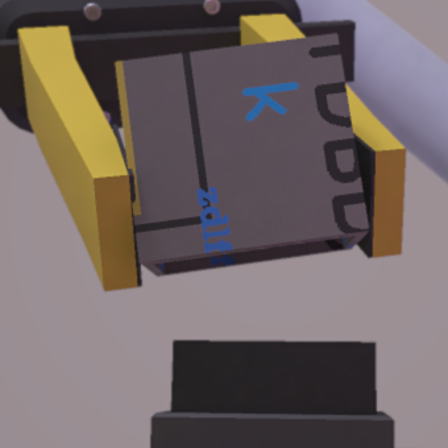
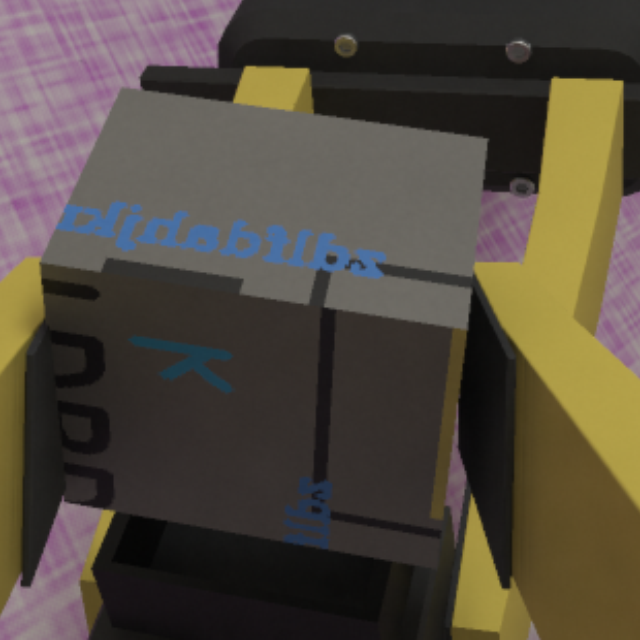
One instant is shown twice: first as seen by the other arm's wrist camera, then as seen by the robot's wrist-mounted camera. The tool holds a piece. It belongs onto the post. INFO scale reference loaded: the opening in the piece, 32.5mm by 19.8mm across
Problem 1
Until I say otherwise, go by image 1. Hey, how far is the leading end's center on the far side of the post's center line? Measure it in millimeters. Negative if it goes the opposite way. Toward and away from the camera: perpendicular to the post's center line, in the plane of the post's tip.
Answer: 0
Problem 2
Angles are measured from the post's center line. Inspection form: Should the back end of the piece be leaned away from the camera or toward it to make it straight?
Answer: The back end should be leaned 2.1° away from the camera.
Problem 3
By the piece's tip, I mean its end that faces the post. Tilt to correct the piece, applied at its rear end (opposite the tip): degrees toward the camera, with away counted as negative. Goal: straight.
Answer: -2.1°
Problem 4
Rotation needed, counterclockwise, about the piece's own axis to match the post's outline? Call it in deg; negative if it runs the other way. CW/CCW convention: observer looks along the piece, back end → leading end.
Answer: -5.2
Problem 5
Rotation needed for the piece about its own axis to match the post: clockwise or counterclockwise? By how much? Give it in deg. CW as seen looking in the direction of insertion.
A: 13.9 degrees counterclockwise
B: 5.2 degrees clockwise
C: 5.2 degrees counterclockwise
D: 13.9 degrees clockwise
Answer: B
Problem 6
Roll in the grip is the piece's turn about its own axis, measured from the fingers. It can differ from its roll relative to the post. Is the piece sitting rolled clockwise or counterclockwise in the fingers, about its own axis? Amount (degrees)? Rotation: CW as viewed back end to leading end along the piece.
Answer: clockwise, 10.7 degrees
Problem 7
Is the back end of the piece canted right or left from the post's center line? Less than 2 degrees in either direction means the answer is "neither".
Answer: left
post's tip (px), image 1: (277, 343)
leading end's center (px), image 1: (255, 256)
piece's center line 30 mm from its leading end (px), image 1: (231, 86)
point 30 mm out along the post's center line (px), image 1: (279, 167)
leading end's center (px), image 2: (272, 433)
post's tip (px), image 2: (257, 512)
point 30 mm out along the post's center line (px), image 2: (210, 326)
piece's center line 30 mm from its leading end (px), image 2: (277, 220)
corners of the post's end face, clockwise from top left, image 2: (154, 419), (416, 459), (377, 622), (90, 568)
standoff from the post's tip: 15 mm
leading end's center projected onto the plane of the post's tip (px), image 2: (291, 518)
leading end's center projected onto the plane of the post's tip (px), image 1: (253, 343)
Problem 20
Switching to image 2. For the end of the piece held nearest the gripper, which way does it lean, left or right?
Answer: right
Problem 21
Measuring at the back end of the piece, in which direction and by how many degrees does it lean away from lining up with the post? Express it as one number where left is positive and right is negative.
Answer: -9.0°
